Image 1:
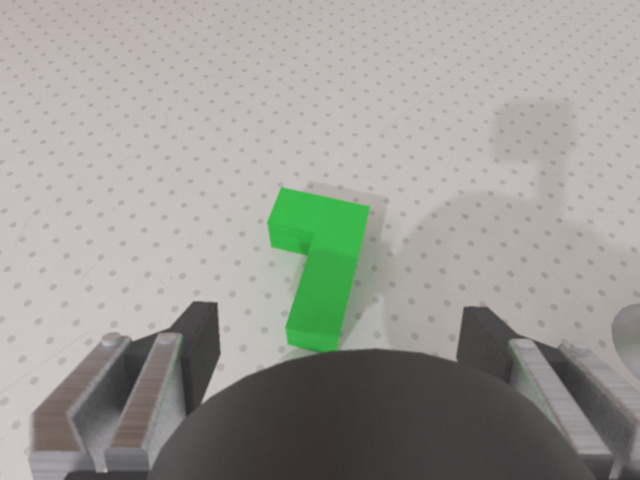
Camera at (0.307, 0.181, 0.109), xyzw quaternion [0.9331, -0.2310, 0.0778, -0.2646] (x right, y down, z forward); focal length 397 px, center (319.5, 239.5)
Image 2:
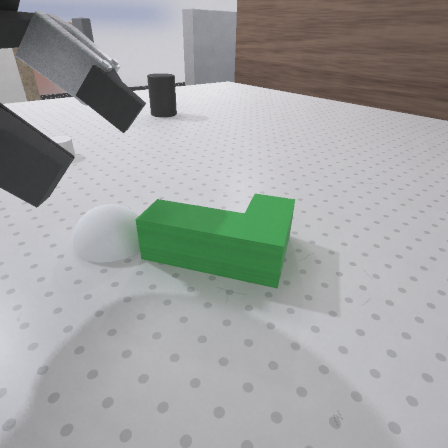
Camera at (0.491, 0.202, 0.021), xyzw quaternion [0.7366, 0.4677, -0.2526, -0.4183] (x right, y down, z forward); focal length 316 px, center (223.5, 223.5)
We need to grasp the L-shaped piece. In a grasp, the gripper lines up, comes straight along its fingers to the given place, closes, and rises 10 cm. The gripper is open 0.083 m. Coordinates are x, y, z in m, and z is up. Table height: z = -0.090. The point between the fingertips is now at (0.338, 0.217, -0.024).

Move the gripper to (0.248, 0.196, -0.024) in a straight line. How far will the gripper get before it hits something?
All the way
